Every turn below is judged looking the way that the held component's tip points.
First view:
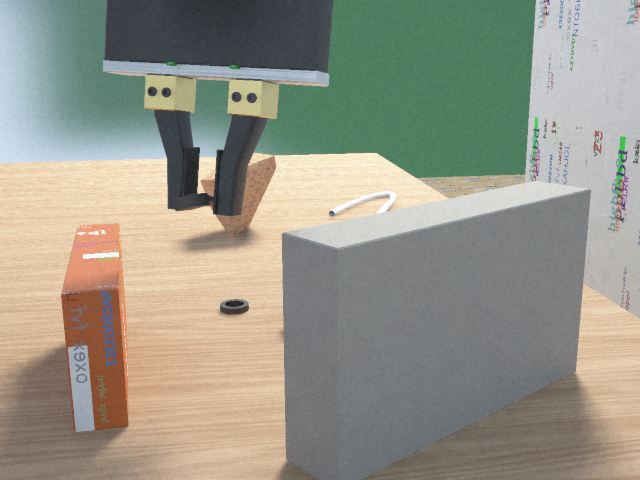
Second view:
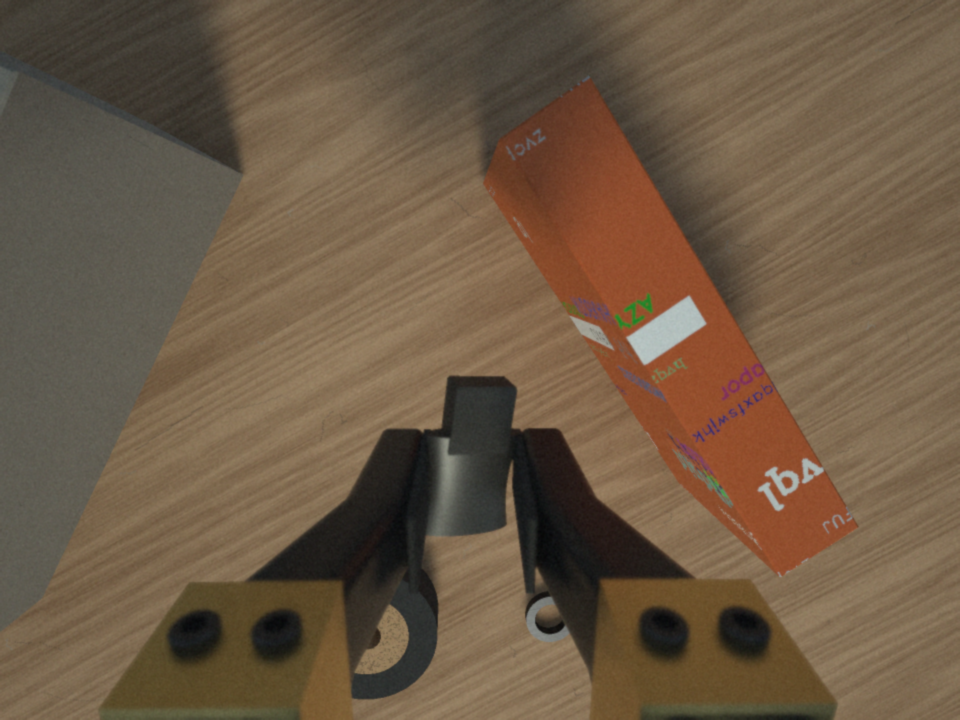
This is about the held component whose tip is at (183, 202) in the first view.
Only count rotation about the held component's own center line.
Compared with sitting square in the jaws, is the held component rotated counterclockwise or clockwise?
Clockwise

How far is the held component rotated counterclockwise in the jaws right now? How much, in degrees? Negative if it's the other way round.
-19
